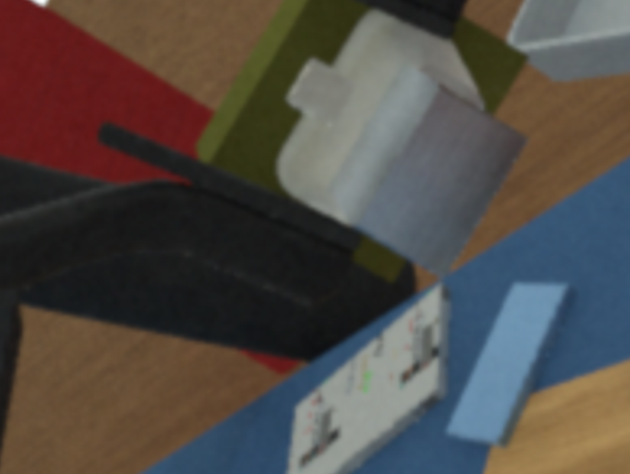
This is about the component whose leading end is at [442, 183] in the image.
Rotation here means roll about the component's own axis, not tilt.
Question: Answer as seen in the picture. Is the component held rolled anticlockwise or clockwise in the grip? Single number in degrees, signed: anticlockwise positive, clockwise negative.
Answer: -7.1

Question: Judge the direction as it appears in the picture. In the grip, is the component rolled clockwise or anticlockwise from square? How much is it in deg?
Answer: 7.1° clockwise

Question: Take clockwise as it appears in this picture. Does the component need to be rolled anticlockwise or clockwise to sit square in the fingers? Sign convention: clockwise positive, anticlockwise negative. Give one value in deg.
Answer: -7.1

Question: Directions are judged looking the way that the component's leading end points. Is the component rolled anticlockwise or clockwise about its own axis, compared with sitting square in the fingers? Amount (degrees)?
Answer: 7.1° anticlockwise
